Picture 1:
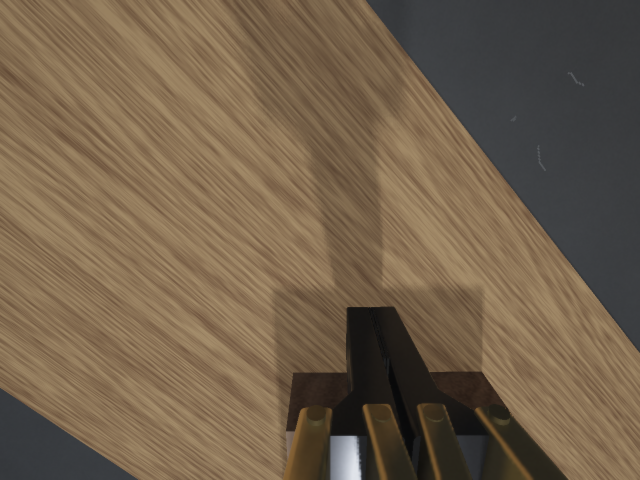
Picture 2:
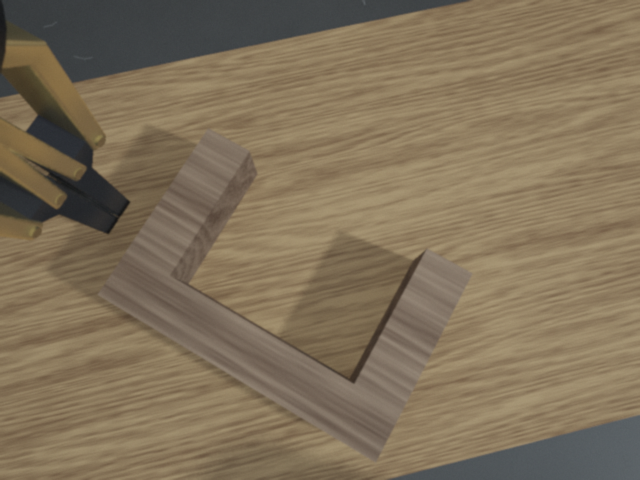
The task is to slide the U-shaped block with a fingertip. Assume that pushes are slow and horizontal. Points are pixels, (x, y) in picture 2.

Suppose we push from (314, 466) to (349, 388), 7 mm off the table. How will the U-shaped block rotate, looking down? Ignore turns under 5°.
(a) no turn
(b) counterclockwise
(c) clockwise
b
